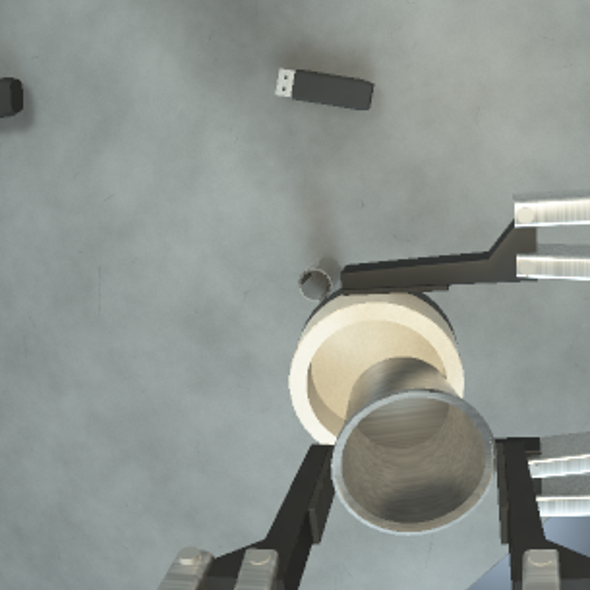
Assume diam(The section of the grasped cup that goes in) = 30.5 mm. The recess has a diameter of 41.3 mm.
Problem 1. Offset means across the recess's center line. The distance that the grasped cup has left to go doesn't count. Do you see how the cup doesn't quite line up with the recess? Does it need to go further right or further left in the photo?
It needs to go further left.
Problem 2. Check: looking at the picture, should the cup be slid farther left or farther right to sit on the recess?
Farther left
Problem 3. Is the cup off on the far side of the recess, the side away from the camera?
Yes
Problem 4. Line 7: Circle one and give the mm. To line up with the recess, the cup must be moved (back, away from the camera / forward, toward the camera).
Forward, toward the camera, 4.7 mm
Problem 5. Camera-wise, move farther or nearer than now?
Nearer
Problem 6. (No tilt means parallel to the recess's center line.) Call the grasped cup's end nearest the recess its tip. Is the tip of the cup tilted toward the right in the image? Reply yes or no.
no
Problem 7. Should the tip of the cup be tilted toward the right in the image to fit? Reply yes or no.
yes
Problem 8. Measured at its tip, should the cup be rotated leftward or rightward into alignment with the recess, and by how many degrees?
Rightward, 5.4°
